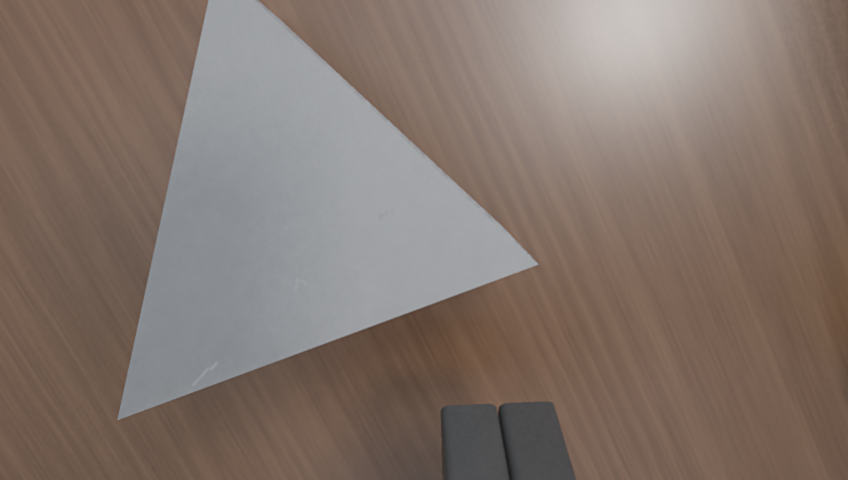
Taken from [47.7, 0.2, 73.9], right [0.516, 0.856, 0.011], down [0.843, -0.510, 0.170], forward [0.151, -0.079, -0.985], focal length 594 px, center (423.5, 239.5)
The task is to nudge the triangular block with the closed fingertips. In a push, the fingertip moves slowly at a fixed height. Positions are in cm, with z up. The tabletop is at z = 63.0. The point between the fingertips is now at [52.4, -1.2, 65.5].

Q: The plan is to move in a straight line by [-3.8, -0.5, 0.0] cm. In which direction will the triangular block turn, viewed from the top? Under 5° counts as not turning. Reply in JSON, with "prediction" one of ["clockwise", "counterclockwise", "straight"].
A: {"prediction": "straight"}

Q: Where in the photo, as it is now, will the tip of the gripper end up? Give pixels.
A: [335, 262]

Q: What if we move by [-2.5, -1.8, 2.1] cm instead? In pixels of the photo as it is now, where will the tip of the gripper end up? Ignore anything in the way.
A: [276, 450]

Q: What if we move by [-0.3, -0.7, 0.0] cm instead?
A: [448, 459]
